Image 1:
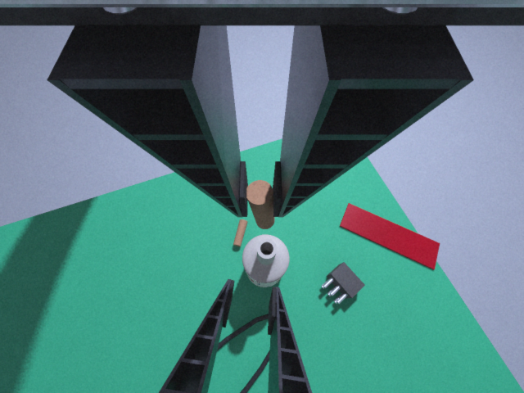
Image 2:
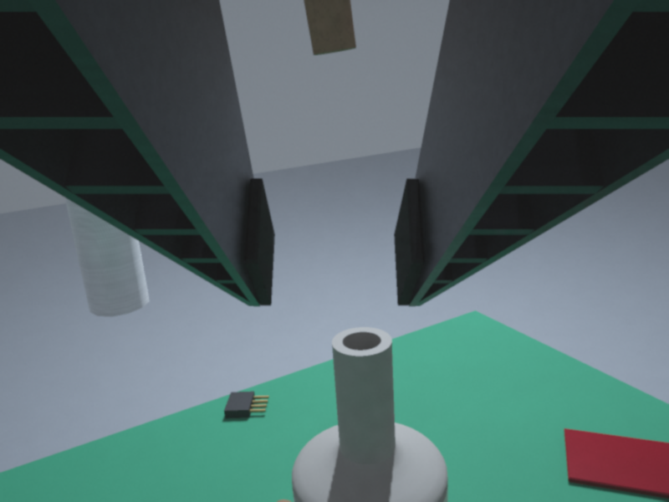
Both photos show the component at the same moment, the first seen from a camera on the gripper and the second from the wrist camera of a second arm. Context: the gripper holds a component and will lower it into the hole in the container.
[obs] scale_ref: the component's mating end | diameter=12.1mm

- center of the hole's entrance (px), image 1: (266, 248)
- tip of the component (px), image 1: (265, 220)
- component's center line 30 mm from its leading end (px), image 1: (260, 199)
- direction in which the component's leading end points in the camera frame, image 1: [0.09, 0.45, 0.89]
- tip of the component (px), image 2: (334, 51)
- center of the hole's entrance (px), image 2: (361, 340)
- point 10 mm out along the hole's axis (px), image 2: (360, 311)
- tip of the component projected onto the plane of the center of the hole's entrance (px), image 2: (352, 343)
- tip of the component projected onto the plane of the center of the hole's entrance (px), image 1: (263, 249)
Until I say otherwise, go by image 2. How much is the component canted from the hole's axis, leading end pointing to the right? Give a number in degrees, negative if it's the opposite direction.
5
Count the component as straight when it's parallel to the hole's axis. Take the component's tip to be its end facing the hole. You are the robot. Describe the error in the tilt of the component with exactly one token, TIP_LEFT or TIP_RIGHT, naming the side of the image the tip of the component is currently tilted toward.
TIP_RIGHT
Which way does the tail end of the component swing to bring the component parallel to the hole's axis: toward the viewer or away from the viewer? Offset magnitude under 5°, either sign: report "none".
none
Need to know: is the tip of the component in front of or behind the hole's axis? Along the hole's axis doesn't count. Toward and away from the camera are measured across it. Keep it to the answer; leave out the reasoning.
in front
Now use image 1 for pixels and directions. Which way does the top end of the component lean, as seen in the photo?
Left
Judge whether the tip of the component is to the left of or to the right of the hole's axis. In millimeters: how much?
left, 3.1 mm
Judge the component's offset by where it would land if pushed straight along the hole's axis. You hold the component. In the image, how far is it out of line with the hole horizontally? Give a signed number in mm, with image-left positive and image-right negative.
+3.1 mm
